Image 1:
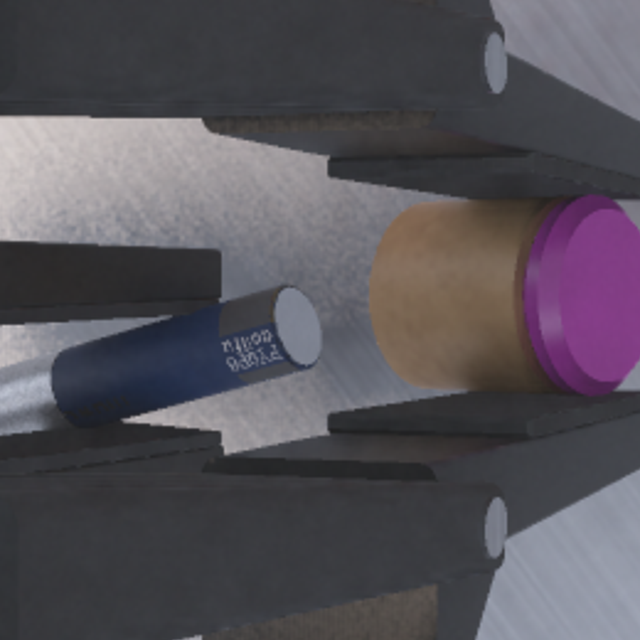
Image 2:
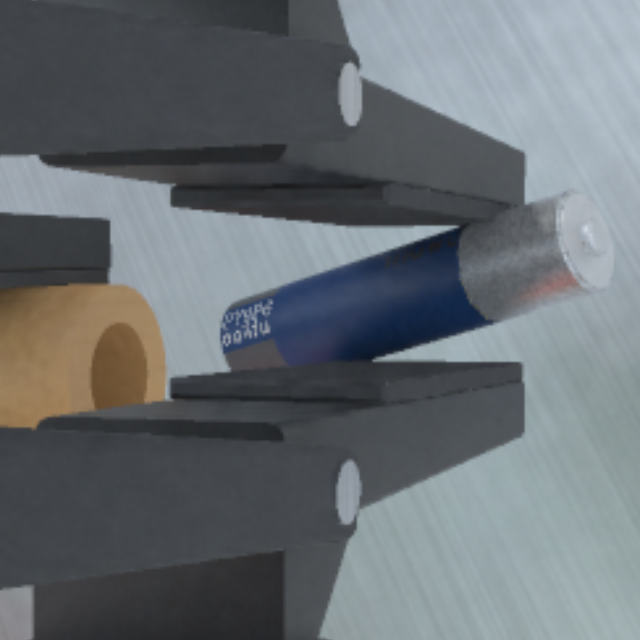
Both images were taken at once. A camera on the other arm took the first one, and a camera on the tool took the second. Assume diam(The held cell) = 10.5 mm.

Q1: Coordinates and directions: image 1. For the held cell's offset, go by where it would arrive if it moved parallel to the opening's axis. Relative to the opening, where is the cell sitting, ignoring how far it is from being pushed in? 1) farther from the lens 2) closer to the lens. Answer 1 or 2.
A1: 2

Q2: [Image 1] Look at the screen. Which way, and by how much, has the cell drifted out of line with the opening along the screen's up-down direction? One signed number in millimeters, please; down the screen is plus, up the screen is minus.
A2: +3.7 mm

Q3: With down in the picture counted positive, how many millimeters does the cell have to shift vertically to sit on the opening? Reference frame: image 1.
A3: -3.7 mm

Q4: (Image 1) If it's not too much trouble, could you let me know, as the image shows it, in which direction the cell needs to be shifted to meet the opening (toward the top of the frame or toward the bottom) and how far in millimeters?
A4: Toward the top of the frame, 3.7 mm

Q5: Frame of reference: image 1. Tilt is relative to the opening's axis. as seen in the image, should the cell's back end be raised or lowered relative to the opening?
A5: it should be raised.

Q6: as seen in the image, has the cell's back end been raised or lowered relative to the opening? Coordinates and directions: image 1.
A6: it's been lowered.

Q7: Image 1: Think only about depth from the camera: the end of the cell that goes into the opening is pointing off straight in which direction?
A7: Away from the camera
